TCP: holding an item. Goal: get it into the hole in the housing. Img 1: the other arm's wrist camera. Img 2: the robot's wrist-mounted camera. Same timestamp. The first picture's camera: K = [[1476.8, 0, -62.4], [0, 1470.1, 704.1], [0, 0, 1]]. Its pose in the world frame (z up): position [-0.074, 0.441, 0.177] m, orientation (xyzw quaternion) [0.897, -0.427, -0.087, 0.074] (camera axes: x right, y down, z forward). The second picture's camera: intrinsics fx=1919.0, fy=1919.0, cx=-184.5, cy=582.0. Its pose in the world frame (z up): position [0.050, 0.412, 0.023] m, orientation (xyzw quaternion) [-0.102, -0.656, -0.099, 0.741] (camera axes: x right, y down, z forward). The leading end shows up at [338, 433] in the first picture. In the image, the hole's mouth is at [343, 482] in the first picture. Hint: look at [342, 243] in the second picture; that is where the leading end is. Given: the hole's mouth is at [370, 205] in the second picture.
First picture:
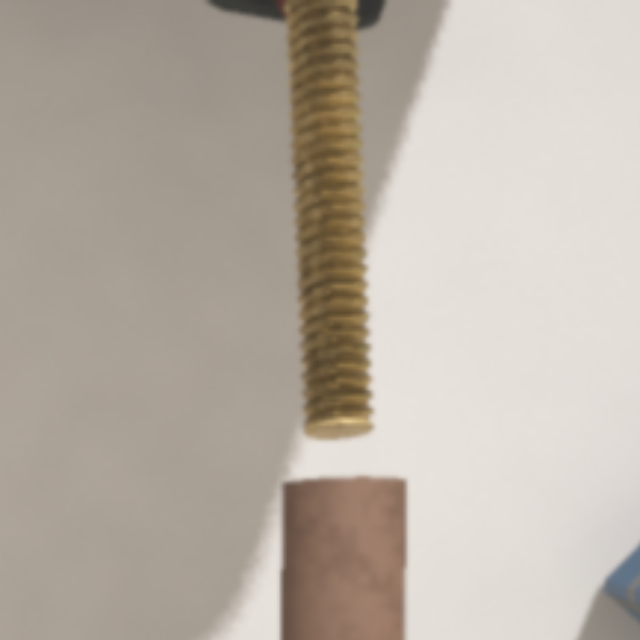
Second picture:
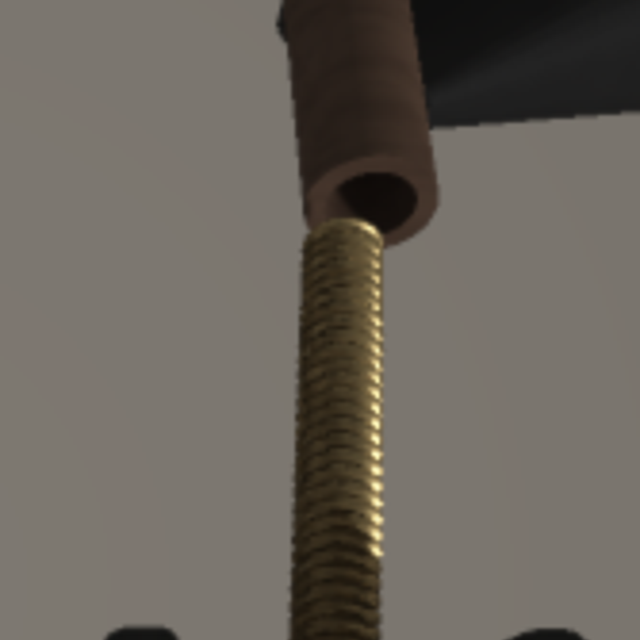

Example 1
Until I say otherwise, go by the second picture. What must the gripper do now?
Swing the item's tail end 5° right, pivoting on its leading end. Shift the item 1.9 mm right and 0.8 mm farther from the camera. Then push it straight in.
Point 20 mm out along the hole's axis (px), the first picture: [347, 187]
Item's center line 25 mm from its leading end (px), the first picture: [323, 83]
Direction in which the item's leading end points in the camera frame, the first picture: [0.03, 1.00, -0.04]
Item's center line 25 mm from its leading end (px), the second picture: [335, 575]
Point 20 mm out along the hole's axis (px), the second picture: [402, 452]
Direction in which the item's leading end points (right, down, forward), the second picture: [0.16, -0.83, 0.54]
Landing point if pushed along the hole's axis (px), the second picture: [338, 201]
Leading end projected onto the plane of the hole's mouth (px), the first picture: [338, 485]
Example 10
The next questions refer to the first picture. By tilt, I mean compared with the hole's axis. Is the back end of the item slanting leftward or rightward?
It slants leftward.
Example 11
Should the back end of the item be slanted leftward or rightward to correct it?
It should be slanted rightward.
